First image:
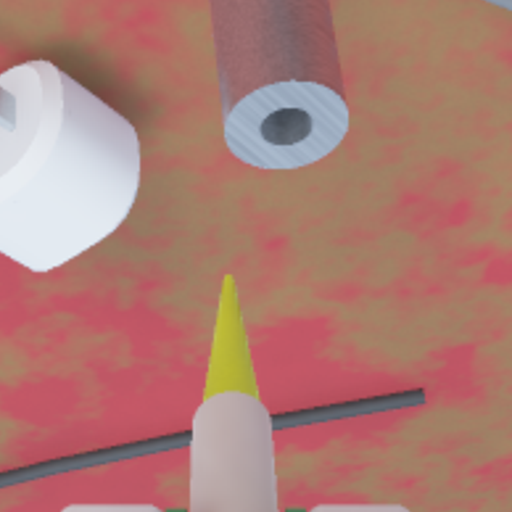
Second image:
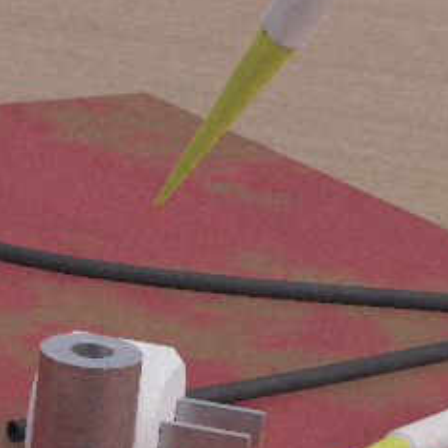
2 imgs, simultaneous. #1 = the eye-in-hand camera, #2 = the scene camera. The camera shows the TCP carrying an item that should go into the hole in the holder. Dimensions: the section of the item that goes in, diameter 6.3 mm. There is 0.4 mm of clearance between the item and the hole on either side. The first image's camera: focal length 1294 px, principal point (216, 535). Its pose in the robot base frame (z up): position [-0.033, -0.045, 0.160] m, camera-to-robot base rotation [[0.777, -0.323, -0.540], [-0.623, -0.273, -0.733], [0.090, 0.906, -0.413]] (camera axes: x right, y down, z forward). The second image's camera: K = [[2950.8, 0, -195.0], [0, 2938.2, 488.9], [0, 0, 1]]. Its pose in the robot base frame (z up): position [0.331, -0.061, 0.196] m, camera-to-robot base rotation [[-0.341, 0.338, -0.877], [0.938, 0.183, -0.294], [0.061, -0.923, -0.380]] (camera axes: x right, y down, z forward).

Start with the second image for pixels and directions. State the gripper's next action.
Swing the item's tail end 24° left and 24° farther from the camera, pivoting on its leading end. Move the item 7.8 mm left and 5.9 mm closer to the camera. Then push it straight in.
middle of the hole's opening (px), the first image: (286, 127)
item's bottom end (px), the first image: (228, 279)
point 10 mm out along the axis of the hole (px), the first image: (295, 188)
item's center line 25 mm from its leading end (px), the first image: (230, 367)
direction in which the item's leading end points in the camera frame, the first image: [0.00, -0.54, 0.84]
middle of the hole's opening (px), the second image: (91, 350)
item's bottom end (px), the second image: (158, 202)
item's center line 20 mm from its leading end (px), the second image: (221, 115)
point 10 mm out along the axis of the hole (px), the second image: (97, 290)
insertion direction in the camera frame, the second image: [-0.06, 0.92, 0.38]
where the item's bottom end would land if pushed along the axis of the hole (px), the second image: (142, 343)
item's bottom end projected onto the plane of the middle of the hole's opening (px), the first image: (211, 130)

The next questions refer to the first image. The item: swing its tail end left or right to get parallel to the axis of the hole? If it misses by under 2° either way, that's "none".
none

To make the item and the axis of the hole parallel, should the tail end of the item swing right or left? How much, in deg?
1° right
